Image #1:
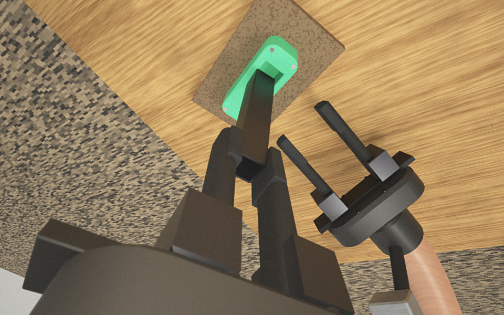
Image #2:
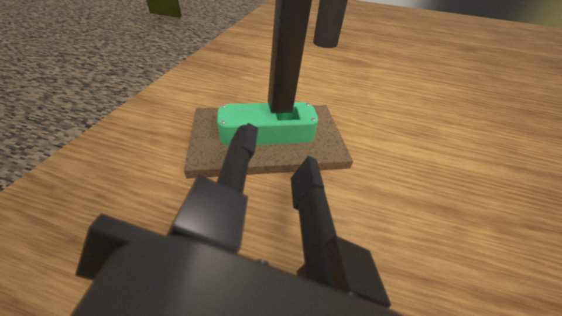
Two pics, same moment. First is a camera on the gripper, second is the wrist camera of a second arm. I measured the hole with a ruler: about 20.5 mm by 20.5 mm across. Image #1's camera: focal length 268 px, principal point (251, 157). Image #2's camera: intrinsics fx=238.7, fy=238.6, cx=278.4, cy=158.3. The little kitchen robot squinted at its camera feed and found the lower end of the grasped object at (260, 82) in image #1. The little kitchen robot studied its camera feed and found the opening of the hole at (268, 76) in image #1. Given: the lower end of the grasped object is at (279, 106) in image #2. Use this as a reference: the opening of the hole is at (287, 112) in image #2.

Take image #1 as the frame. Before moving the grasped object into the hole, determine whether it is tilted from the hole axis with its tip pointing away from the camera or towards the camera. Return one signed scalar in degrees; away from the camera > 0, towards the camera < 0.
+2
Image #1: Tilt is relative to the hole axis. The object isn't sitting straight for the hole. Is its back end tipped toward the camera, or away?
Toward
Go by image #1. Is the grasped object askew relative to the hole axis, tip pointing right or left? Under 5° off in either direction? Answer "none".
none
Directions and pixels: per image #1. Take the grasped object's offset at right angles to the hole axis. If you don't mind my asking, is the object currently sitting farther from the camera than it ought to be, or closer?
farther
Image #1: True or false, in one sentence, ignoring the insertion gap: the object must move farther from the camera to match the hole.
False, it must not move farther from the camera.
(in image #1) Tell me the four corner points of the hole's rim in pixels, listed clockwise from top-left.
(265, 61), (283, 74), (270, 90), (252, 77)
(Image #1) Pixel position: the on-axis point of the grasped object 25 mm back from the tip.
(258, 95)
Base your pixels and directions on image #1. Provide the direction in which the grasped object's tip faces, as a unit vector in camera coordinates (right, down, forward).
[0.11, -0.67, 0.73]
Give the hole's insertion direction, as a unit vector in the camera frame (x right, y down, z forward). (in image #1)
[0.14, -0.69, 0.71]
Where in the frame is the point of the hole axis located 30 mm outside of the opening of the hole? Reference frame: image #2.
(290, 82)
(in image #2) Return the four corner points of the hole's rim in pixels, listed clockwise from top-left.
(274, 106), (296, 106), (300, 119), (277, 120)
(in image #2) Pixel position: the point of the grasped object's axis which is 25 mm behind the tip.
(283, 81)
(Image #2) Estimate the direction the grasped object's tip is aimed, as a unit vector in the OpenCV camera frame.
[-0.10, 0.70, 0.71]
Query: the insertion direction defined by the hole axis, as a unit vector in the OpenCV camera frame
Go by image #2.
[-0.06, 0.70, 0.71]
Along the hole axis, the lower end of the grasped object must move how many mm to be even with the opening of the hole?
5 mm
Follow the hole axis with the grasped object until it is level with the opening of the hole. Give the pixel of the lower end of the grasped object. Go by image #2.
(279, 111)
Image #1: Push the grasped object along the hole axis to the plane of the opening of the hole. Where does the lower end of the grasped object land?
(261, 79)
